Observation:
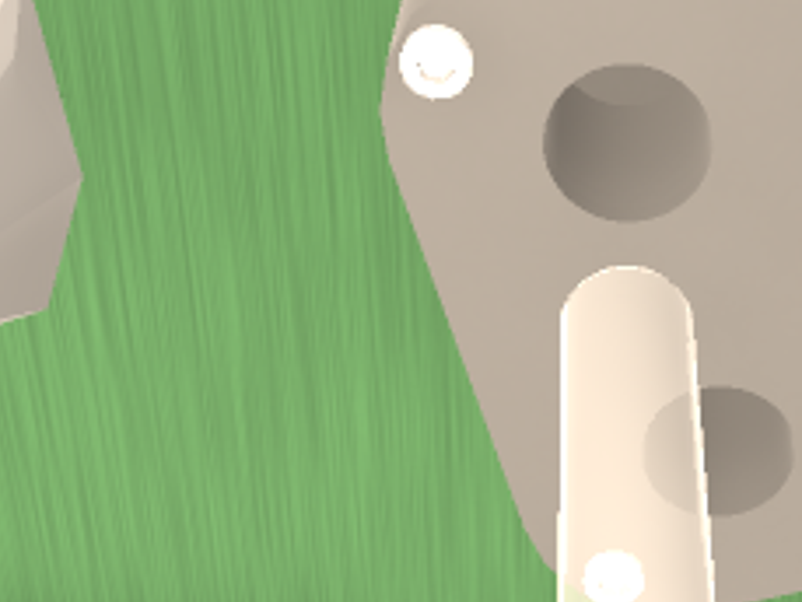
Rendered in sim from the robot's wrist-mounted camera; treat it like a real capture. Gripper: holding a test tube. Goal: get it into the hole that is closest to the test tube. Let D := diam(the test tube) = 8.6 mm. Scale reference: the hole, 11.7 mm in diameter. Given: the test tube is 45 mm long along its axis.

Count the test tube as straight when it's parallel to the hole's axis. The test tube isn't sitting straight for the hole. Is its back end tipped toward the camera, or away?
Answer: Away
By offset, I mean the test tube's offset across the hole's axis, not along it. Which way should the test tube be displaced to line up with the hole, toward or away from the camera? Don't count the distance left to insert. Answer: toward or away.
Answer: toward
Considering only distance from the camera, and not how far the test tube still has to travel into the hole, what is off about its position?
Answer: It is too far from the camera
